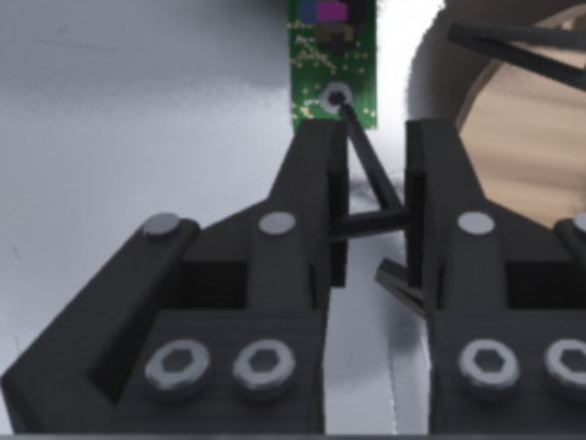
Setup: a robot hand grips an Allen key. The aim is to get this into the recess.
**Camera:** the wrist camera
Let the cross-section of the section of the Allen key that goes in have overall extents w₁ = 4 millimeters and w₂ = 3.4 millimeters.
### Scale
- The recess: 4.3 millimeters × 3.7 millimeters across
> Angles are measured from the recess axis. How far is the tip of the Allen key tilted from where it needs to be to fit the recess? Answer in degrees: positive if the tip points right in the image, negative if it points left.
-10°
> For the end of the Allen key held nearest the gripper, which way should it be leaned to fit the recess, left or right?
left
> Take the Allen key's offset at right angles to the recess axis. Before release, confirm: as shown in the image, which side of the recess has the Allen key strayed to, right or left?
Right
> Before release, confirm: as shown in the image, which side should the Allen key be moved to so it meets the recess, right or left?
Left
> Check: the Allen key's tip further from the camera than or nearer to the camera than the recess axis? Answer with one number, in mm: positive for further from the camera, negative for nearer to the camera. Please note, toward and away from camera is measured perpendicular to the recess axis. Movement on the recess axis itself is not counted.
-1.4
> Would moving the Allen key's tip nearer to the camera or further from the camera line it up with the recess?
Further
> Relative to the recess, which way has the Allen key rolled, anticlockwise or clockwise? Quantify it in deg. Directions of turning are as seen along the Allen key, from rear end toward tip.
Hard to tell from this view: probably between 12° clockwise and 18° anticlockwise. A closer look or another angle would help.
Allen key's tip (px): (345, 109)
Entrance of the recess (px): (336, 98)
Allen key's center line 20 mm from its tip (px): (365, 151)
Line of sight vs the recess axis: 25°
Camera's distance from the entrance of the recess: 15.1 cm
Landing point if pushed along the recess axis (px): (343, 93)
